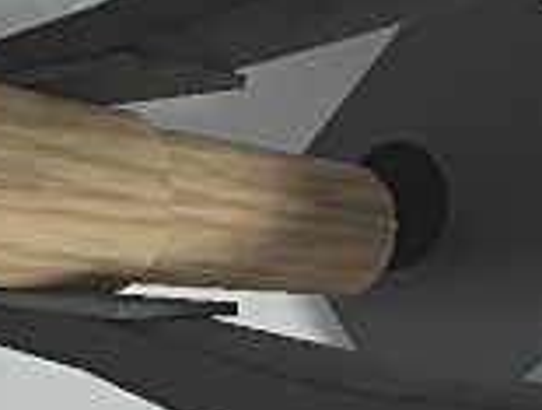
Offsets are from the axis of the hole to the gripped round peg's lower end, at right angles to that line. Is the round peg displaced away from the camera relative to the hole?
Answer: Yes
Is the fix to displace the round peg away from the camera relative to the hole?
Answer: No
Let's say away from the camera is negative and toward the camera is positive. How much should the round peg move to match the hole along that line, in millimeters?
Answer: +6 mm
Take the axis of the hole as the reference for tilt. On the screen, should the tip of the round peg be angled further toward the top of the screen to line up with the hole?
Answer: Yes
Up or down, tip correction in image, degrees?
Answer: Up 1.9°
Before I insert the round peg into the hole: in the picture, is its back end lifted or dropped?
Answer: Lifted
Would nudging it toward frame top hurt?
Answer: No
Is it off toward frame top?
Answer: No
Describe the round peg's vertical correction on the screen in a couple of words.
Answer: Move it up
